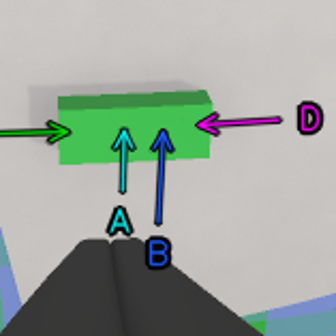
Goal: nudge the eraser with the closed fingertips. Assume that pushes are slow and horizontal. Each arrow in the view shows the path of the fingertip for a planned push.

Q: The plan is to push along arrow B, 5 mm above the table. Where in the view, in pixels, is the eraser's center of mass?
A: (133, 127)

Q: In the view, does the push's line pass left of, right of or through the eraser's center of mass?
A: Right of it

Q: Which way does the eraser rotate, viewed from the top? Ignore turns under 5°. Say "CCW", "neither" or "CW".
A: CCW
